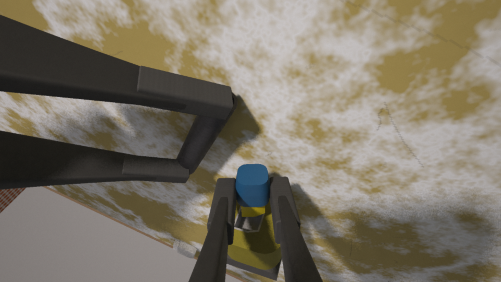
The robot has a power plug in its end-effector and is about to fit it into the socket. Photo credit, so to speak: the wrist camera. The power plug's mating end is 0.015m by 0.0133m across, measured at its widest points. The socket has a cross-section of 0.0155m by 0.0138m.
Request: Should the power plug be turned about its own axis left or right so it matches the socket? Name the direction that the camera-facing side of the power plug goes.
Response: Left
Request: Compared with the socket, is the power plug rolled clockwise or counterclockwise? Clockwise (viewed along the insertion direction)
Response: Counterclockwise
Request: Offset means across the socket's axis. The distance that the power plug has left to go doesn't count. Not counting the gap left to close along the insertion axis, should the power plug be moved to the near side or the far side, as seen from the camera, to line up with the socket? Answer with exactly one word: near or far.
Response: near
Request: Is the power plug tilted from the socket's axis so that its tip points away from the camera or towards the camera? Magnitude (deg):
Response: Towards, 9°
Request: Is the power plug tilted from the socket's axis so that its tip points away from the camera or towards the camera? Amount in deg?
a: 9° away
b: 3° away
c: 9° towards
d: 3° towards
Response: c
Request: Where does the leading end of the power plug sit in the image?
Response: (253, 205)
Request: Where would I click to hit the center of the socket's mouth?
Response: (249, 218)
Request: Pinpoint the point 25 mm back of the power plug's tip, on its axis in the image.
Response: (252, 176)
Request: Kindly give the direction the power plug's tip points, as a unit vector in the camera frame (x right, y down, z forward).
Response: [0.02, 0.77, 0.64]
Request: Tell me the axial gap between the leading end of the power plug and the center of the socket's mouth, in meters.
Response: 0.0074 m
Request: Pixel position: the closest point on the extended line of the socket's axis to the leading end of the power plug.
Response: (248, 212)
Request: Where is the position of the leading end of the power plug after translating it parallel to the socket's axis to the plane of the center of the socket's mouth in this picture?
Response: (253, 211)
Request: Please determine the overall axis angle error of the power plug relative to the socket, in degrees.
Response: 9°
